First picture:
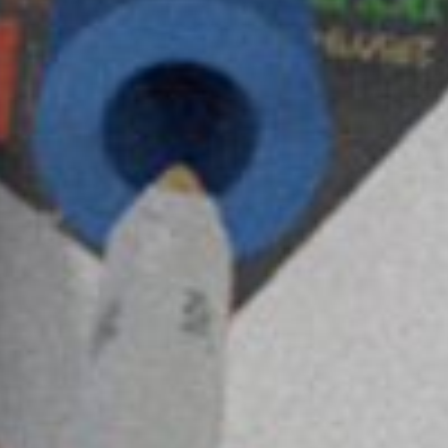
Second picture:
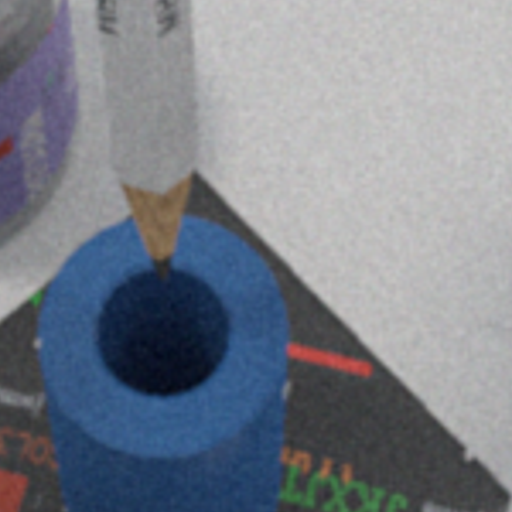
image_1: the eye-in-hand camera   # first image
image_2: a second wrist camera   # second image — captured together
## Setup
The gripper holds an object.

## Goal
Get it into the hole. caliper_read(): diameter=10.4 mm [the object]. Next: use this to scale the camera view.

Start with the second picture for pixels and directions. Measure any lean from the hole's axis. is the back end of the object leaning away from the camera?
yes
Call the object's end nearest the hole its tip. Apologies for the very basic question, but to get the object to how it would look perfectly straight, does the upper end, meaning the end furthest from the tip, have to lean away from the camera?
No
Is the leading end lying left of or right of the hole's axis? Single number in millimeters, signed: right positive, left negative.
0
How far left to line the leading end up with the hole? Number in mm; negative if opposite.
0
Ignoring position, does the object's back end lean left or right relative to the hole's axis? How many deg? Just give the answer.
left, 1°
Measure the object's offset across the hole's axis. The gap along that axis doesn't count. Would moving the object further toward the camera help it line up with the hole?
Yes
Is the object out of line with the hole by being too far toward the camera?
No
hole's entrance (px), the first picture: (180, 135)
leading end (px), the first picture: (180, 167)
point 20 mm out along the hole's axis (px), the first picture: (180, 219)
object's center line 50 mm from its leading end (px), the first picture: (156, 359)
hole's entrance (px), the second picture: (163, 328)
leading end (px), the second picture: (162, 275)
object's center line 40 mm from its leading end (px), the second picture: (144, 44)
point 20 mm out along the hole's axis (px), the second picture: (158, 246)
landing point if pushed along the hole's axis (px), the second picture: (165, 318)
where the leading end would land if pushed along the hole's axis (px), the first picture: (180, 124)
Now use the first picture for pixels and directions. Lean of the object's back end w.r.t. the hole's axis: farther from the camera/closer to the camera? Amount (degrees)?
closer, 6°
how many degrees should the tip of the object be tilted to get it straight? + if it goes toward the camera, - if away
+6°
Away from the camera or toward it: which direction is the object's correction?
Away from the camera.
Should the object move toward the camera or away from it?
away
